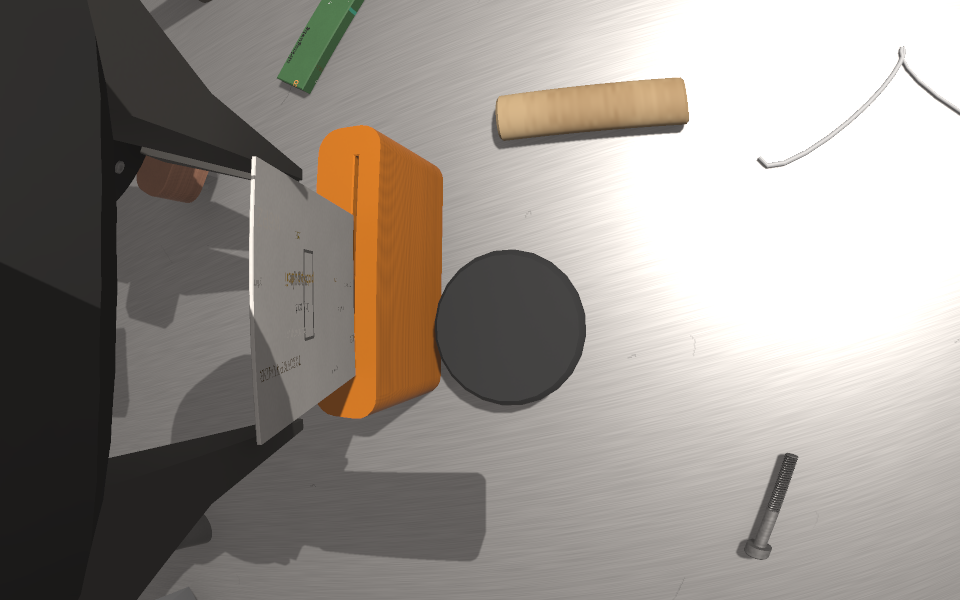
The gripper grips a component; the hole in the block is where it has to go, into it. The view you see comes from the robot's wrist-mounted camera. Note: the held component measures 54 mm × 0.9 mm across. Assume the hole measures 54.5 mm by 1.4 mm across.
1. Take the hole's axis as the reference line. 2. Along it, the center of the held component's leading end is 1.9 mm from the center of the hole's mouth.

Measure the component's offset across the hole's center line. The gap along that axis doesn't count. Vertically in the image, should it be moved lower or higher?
Higher

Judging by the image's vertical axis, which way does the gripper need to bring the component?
Up

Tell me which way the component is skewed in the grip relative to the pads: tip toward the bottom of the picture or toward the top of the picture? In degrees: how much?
Up, 2°

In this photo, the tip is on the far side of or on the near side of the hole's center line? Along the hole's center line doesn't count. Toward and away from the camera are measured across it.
Near side

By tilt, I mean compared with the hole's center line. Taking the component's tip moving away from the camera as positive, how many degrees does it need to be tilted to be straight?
-18°

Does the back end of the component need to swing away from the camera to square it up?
Yes

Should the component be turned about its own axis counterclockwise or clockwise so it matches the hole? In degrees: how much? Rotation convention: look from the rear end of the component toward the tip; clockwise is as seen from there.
Clockwise, 1°
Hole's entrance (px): (353, 232)
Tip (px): (352, 295)
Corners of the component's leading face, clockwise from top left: (350, 219), (353, 219), (355, 371), (352, 371)
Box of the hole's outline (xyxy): [349, 158, 357, 310]
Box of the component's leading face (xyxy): [350, 219, 355, 371]
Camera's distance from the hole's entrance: 18.8 cm
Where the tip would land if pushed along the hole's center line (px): (355, 295)
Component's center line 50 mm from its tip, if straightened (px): (254, 292)
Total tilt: 18°
